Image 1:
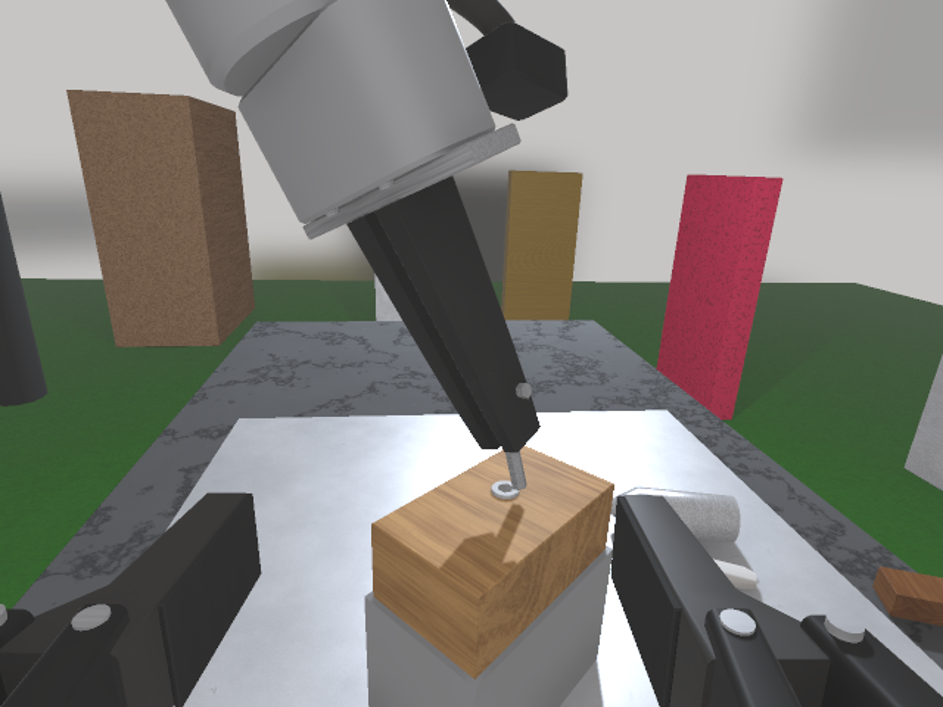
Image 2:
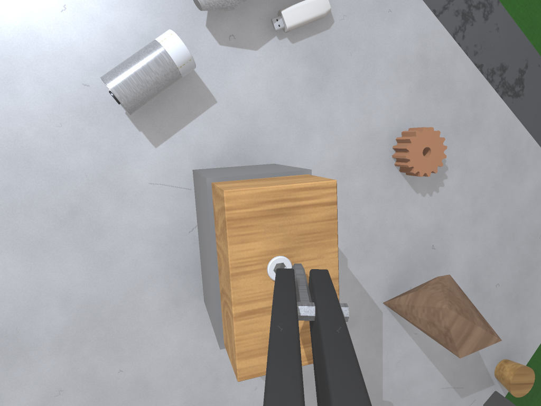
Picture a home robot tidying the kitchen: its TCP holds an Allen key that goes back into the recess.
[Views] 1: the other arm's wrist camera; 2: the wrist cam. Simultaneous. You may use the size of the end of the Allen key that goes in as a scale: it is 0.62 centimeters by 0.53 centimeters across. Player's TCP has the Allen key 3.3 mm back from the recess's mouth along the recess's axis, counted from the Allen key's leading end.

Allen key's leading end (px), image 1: (519, 487)
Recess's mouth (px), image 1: (505, 487)
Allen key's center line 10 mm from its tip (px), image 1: (515, 464)
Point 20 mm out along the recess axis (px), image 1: (508, 445)
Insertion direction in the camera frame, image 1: [-0.03, 0.94, 0.33]
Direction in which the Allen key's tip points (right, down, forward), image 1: [0.21, 0.97, 0.12]
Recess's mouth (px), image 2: (280, 269)
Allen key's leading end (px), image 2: (297, 268)
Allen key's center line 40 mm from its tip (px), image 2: (304, 309)
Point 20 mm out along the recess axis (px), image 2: (296, 285)
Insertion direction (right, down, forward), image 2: [-0.30, -0.15, 0.94]
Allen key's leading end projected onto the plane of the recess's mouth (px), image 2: (294, 266)
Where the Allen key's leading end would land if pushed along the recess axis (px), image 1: (519, 494)
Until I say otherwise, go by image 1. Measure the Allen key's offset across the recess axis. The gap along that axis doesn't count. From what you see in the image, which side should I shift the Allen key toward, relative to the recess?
The left
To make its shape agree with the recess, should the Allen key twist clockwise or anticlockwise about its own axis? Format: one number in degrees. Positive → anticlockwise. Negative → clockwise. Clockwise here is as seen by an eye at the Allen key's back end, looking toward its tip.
4
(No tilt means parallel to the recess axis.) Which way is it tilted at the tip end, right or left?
right
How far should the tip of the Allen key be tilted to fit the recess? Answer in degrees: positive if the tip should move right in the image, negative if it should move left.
-15°
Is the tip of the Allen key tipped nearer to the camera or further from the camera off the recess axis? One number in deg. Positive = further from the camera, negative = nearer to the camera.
-11
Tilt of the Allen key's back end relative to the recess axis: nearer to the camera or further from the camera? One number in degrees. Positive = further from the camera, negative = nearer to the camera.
11
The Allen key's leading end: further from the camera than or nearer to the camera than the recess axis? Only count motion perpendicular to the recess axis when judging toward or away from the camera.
Nearer
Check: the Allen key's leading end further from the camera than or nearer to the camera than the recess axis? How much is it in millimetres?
Nearer, 3.9 mm
